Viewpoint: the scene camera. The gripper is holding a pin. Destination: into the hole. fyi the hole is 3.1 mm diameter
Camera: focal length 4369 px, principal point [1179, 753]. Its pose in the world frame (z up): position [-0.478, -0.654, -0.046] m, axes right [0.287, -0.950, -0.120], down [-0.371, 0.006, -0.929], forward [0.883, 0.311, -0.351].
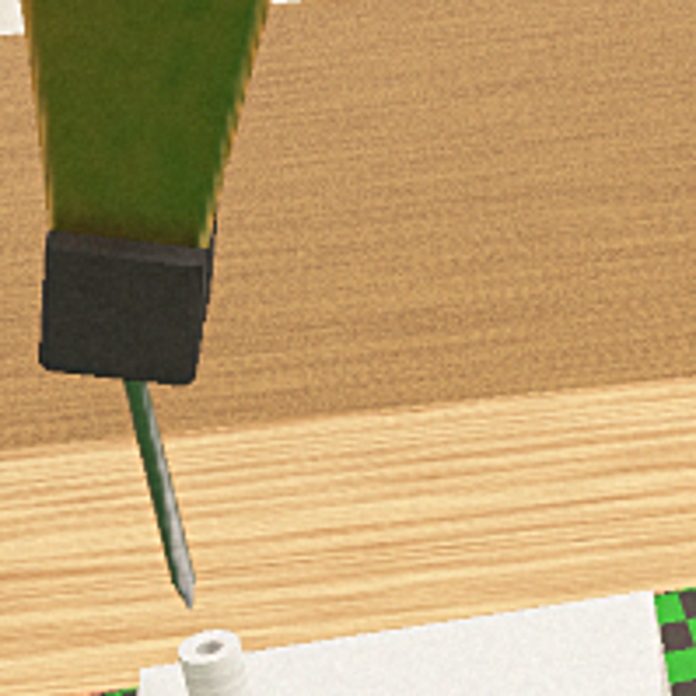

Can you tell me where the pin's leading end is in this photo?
[190, 610]
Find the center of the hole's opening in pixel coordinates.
[208, 646]
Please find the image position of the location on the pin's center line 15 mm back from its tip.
[162, 493]
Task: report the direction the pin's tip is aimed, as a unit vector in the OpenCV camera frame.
[0.08, 0.84, 0.54]
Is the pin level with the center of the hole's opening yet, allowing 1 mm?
Yes
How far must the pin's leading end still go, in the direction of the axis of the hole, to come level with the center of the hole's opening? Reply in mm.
0.2 mm
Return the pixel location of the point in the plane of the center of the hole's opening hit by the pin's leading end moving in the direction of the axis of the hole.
[191, 611]
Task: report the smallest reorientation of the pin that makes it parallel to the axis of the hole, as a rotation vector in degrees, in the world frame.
[0, 0, 0]
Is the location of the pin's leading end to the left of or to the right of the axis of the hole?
Left
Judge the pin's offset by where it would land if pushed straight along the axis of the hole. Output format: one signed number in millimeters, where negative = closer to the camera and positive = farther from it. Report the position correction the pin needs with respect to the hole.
-8.6
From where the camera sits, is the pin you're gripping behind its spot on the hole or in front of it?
Behind
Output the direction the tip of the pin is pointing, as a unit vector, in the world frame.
[0.19, 0.09, -0.98]
